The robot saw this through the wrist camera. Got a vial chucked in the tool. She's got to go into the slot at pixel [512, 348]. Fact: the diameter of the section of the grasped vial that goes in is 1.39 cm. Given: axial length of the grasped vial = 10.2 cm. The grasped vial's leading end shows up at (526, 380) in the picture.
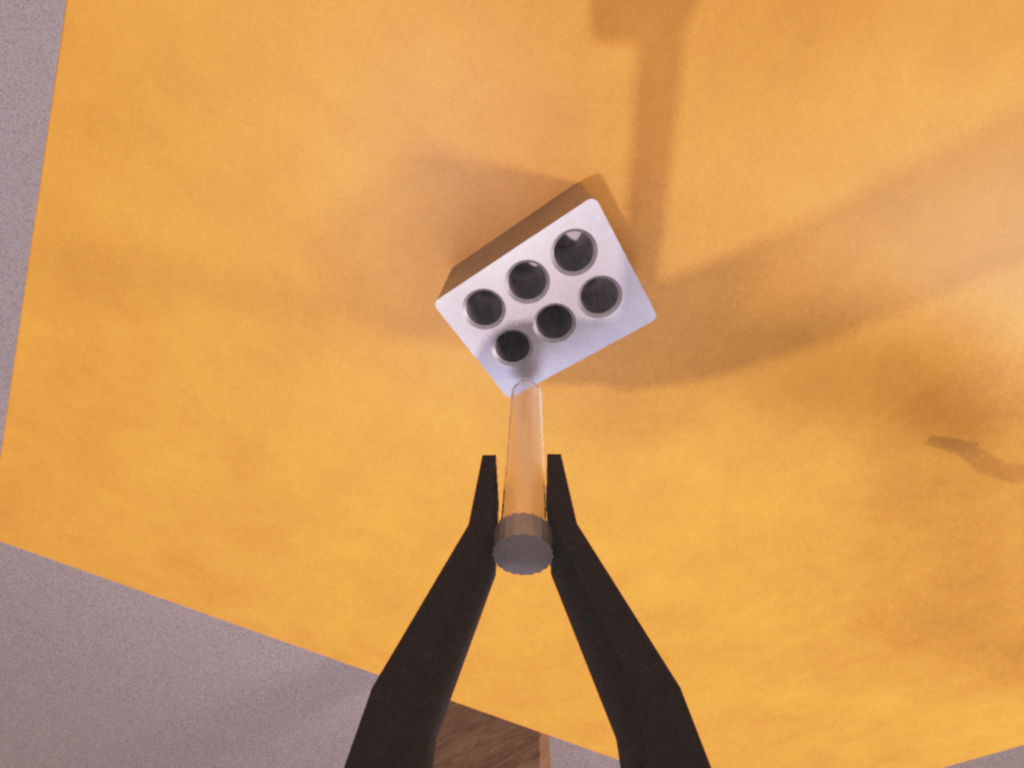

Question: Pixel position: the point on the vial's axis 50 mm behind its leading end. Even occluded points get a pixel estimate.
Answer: (525, 443)
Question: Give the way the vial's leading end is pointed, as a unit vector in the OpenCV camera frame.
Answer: [0.04, -0.49, 0.87]
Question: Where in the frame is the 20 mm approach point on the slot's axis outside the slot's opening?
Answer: (511, 369)
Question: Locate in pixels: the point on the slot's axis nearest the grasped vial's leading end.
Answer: (512, 351)
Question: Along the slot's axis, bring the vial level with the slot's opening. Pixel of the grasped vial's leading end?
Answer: (526, 376)
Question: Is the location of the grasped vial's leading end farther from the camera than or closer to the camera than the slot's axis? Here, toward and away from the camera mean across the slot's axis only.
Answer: farther
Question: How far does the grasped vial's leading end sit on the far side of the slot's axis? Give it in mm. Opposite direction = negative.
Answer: 16
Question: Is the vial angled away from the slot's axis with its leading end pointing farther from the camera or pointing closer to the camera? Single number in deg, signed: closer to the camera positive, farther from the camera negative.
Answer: -2
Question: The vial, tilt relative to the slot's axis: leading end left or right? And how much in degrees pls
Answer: right, 1°
